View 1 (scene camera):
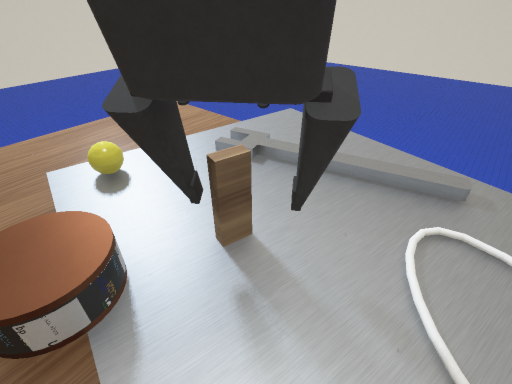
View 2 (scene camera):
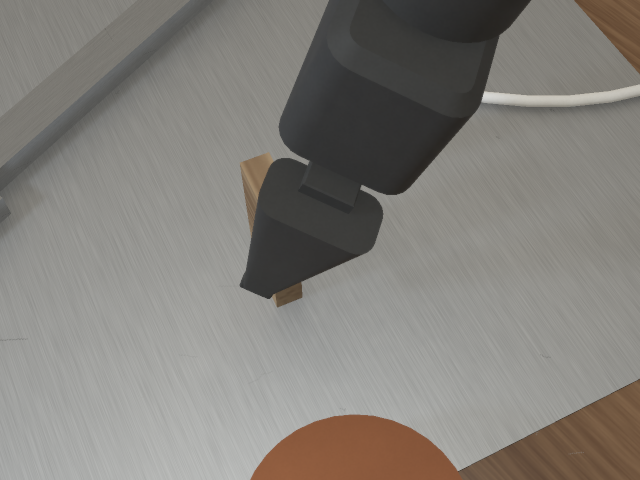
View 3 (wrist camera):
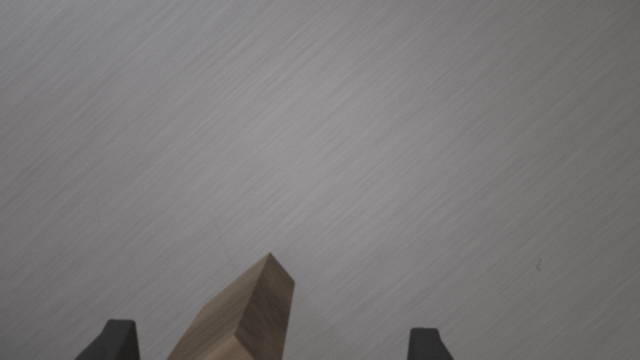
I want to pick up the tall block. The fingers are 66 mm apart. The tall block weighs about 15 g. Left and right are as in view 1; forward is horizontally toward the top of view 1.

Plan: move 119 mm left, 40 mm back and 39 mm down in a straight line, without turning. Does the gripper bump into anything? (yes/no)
yes
